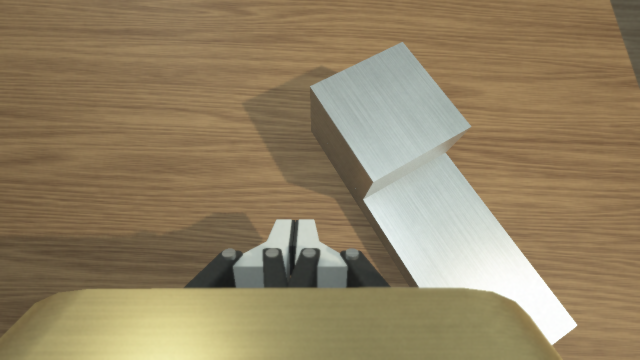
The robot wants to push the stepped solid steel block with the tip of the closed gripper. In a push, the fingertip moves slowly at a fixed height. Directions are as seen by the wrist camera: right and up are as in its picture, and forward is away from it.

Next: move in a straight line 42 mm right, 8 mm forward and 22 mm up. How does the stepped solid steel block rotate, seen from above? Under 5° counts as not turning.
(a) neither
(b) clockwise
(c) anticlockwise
a

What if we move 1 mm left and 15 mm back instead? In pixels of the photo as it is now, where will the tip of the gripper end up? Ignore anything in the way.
(291, 241)

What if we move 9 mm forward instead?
(297, 231)
